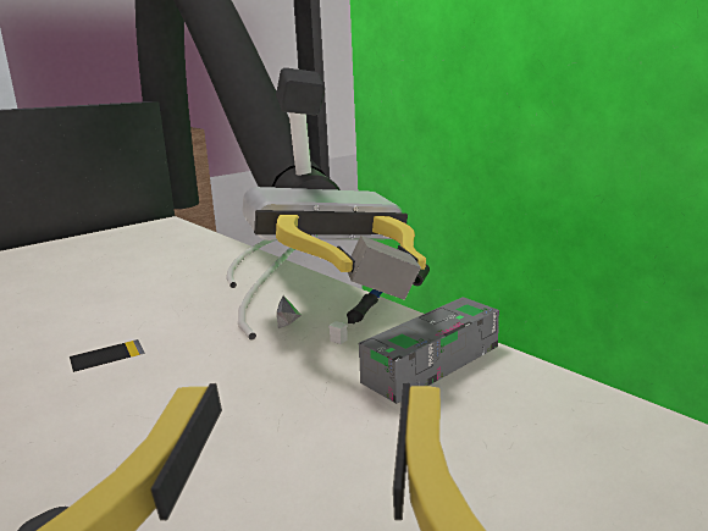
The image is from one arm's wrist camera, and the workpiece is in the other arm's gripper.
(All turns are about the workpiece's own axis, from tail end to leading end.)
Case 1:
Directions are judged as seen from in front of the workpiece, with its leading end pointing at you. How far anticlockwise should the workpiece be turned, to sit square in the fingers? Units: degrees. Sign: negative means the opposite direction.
18
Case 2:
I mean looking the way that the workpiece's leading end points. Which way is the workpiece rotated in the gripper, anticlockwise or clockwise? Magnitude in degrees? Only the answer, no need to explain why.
Anticlockwise, 18 deg
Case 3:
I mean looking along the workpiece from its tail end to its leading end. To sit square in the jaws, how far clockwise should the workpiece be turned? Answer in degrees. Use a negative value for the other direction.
18
